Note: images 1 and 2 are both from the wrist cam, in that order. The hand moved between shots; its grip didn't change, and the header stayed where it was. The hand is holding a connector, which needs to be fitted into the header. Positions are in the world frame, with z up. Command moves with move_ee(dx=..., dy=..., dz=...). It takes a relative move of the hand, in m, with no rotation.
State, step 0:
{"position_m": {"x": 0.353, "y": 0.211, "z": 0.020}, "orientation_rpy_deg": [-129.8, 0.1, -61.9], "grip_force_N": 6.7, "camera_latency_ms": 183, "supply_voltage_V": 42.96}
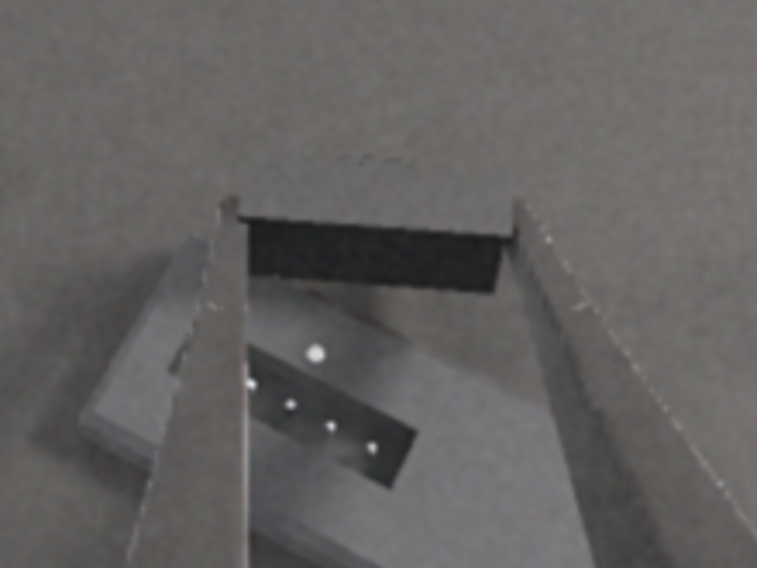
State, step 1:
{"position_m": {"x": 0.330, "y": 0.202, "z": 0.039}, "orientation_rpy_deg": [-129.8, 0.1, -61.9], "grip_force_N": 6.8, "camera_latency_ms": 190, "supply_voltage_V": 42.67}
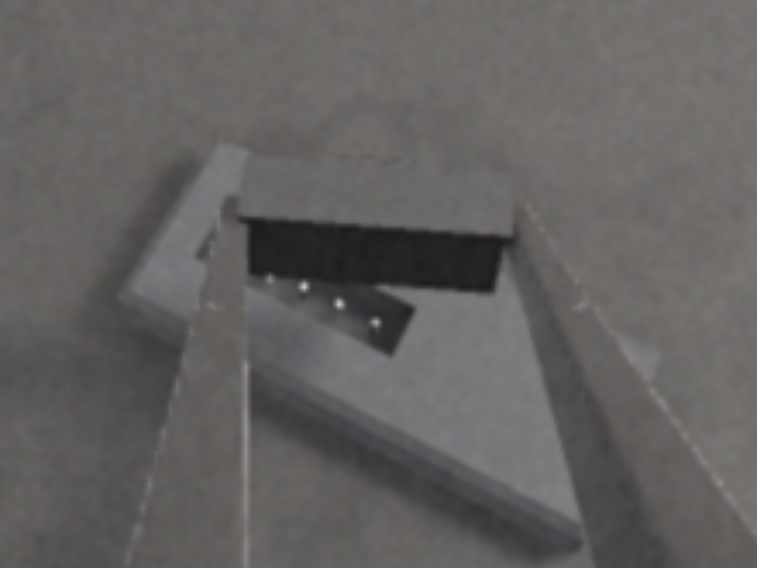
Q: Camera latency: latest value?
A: 190 ms

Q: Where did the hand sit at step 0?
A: {"x": 0.353, "y": 0.211, "z": 0.020}

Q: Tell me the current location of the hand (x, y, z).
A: {"x": 0.330, "y": 0.202, "z": 0.039}
